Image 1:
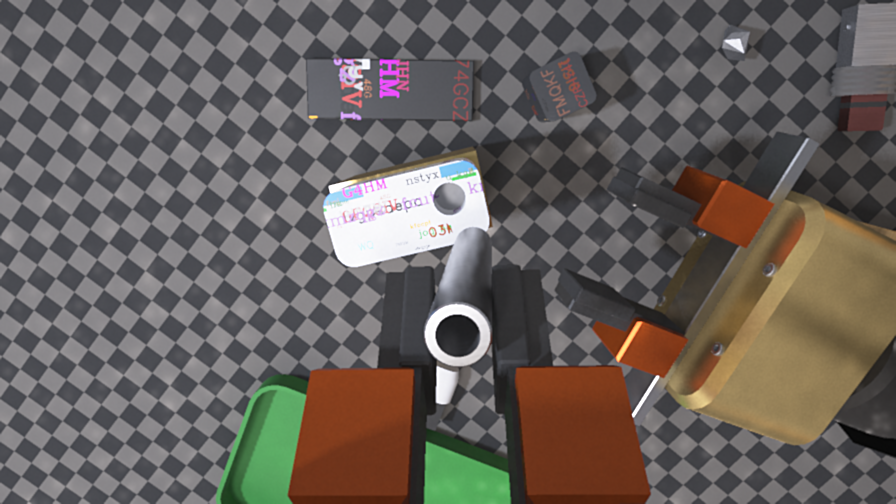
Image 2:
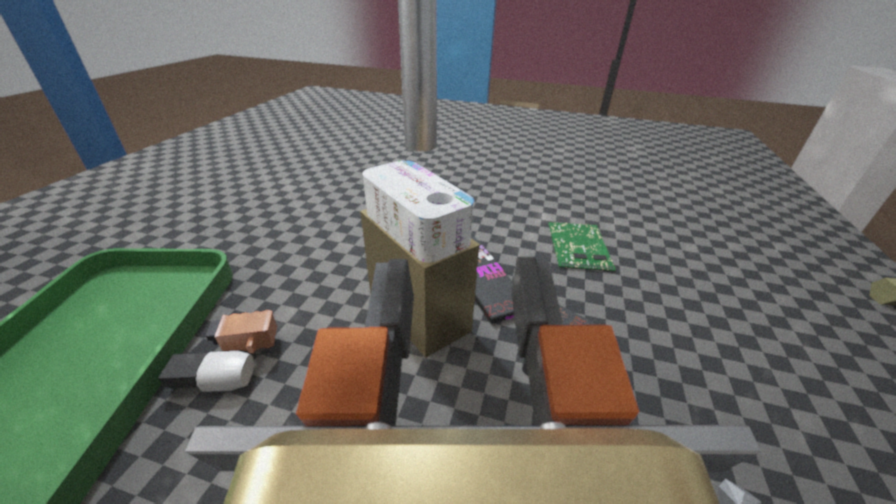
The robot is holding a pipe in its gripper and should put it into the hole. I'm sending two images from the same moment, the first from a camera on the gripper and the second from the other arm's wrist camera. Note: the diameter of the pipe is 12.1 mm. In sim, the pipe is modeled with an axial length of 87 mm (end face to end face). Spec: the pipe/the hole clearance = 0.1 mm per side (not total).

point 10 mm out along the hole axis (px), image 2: [440, 177]
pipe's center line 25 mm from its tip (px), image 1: [470, 261]
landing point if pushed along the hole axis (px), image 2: [421, 211]
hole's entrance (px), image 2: [439, 198]
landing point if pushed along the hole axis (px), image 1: [471, 230]
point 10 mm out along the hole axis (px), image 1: [448, 202]
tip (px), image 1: [473, 245]
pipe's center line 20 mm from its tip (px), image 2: [419, 90]
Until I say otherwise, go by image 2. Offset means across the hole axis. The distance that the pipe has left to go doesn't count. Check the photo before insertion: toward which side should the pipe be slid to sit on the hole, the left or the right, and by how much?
The right, 7.8 mm
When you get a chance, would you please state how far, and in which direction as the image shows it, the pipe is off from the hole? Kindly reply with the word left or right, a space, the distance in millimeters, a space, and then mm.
left 7.8 mm
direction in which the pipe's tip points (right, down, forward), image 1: [0.08, -0.20, 0.98]
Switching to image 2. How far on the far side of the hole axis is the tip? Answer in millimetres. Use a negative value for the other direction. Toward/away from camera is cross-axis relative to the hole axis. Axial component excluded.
-12.0
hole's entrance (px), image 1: [449, 199]
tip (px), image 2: [420, 146]
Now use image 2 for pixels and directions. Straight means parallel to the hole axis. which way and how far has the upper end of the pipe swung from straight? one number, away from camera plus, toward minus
+3°
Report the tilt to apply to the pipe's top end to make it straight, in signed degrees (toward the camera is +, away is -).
+3°
